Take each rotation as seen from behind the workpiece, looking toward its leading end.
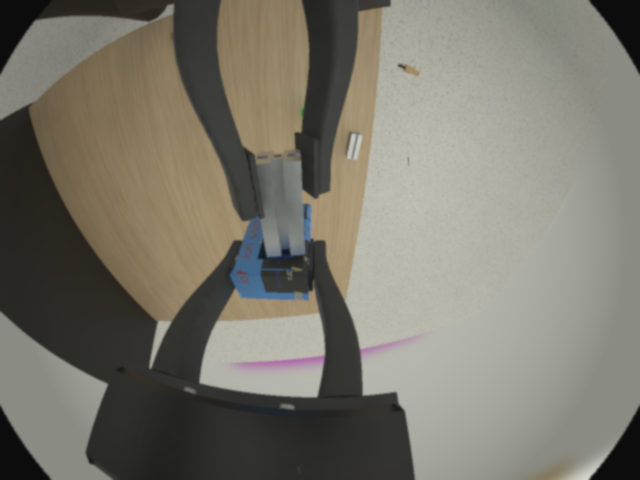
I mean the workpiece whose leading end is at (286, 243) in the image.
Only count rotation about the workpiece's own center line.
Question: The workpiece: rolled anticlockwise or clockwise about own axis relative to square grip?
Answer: Clockwise
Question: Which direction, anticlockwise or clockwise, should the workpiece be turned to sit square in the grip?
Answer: Anticlockwise
